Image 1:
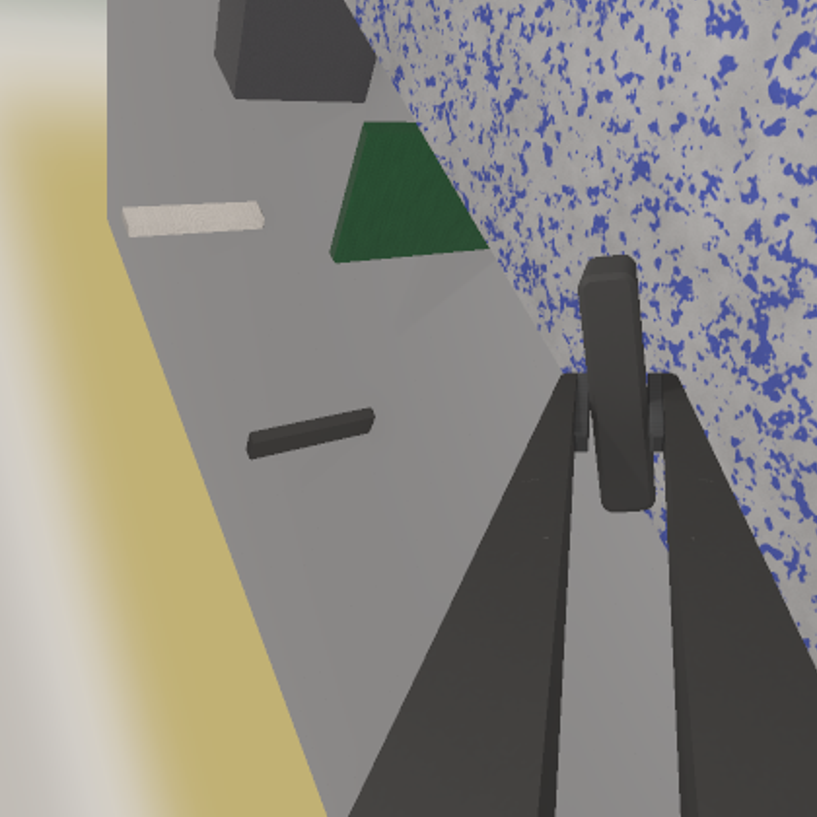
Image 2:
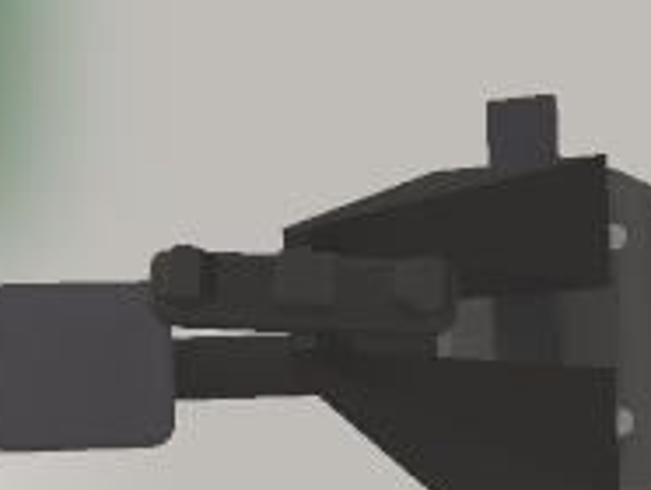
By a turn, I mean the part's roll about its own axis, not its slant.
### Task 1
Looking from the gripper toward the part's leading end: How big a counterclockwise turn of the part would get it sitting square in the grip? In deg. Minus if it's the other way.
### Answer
-6
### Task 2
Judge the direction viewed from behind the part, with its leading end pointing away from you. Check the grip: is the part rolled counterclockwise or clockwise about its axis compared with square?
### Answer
Counterclockwise
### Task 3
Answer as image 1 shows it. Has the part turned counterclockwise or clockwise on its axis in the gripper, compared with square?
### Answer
Counterclockwise
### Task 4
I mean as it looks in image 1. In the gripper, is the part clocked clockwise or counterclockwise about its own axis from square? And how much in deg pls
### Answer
Counterclockwise, 6°
